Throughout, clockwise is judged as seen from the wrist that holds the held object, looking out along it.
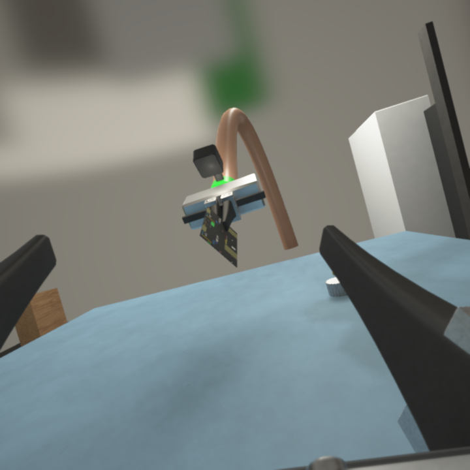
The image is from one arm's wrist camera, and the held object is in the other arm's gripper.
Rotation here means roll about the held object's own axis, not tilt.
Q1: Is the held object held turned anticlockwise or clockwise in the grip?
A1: Clockwise
